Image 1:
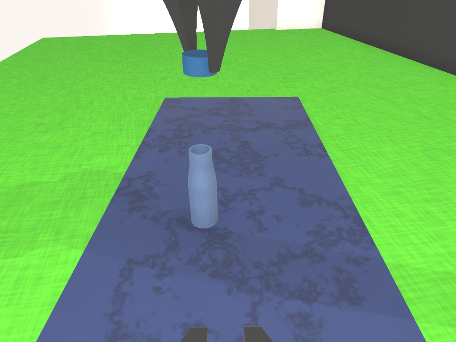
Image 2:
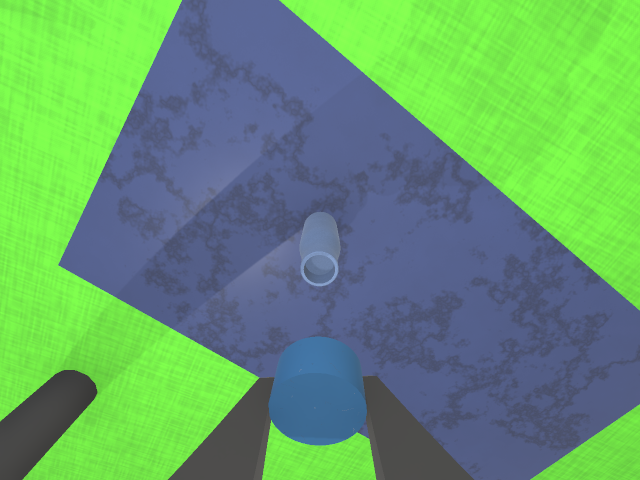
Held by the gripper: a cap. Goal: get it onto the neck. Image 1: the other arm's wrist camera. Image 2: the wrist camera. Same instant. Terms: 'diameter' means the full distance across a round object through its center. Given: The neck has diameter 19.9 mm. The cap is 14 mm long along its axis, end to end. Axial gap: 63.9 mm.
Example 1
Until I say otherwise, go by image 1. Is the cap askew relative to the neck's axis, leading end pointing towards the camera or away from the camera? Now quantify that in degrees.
away, 1 deg

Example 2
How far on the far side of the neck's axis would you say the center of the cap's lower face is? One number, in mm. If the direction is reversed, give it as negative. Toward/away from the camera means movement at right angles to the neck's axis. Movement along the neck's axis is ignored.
2.7

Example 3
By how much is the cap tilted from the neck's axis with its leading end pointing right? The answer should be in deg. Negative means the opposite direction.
-2
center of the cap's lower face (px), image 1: [200, 72]
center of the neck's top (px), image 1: [200, 149]
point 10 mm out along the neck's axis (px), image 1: [199, 138]
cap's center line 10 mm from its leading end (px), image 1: [199, 58]
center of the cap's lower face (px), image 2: [319, 370]
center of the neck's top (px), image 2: [319, 269]
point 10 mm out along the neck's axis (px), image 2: [319, 278]
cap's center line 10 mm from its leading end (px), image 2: [317, 398]
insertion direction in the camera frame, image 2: [0.01, -0.32, 0.95]
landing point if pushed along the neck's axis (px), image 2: [320, 277]
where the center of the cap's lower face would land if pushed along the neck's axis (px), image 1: [204, 147]

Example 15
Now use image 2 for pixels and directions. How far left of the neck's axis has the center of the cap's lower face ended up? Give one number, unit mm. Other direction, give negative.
-0.6

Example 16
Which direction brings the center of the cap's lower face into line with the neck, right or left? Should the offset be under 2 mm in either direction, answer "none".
none
